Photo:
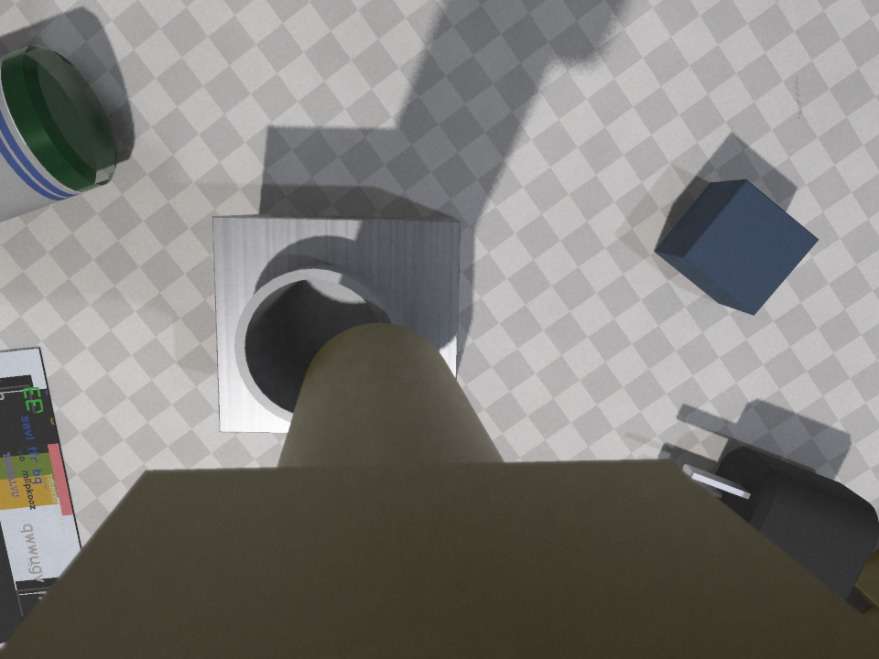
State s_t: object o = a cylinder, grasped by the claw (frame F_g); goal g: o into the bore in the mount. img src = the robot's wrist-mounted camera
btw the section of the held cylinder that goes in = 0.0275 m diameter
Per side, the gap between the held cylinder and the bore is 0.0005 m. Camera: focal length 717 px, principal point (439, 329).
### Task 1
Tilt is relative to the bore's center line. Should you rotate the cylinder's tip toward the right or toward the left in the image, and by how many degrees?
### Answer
Toward the right, 6.5°
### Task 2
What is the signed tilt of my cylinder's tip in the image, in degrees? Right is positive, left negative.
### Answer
-6.5°
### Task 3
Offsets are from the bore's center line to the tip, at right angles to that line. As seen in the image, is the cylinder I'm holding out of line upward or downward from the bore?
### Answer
downward
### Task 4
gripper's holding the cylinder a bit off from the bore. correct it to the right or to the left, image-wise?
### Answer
to the left
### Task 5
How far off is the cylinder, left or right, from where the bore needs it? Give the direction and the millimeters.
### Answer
14 mm right
